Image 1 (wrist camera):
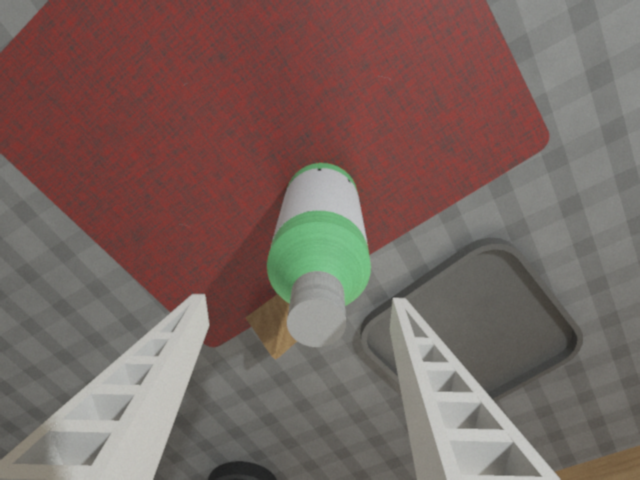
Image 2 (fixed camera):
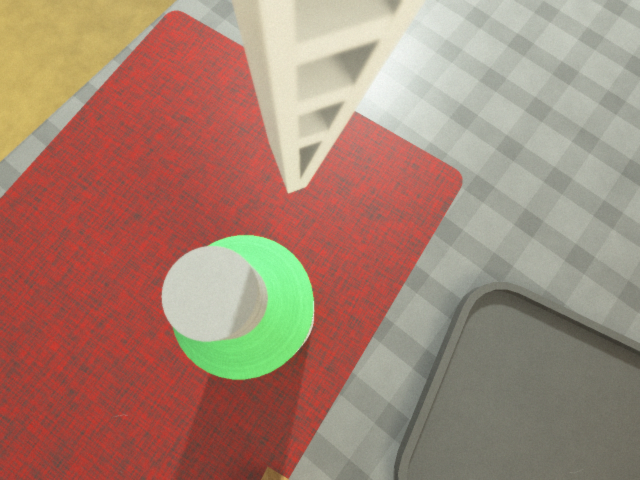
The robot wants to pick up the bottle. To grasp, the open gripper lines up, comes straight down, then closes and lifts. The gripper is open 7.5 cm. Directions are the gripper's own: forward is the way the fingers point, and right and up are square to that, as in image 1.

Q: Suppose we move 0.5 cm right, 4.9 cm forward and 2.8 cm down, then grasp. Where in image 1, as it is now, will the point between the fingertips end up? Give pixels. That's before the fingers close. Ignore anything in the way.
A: [313, 300]

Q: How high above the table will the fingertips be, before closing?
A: 14.2 cm

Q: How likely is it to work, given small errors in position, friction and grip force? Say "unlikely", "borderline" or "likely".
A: likely
